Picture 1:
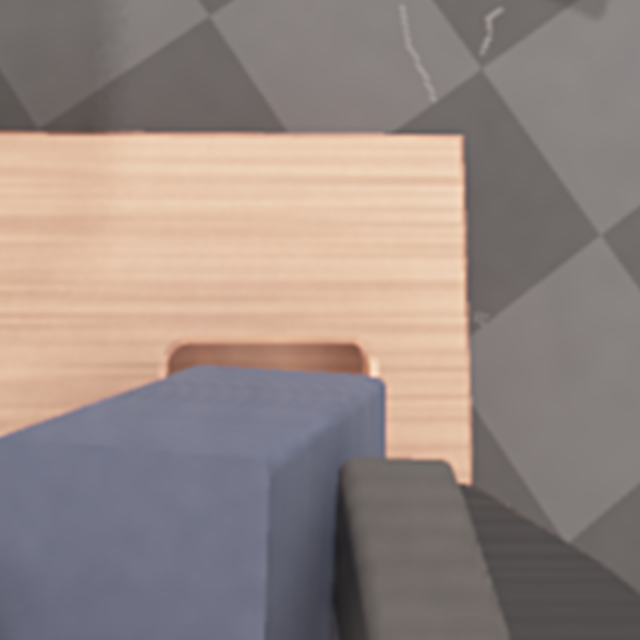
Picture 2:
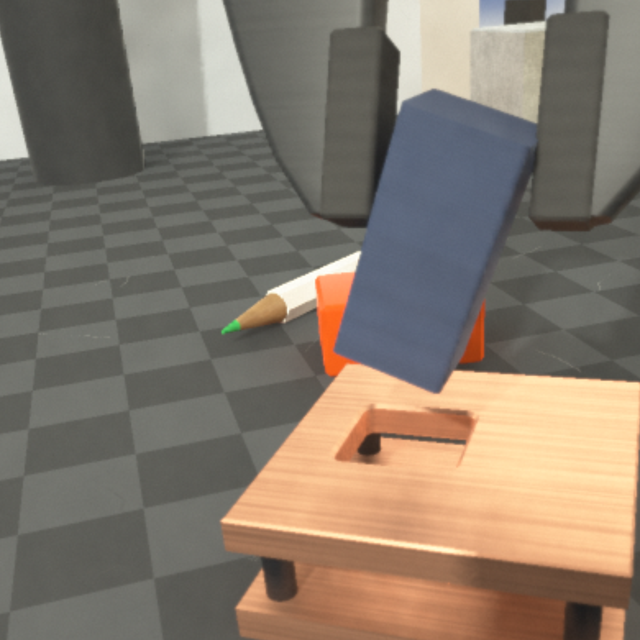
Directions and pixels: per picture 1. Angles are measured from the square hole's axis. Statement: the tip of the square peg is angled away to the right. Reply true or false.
true
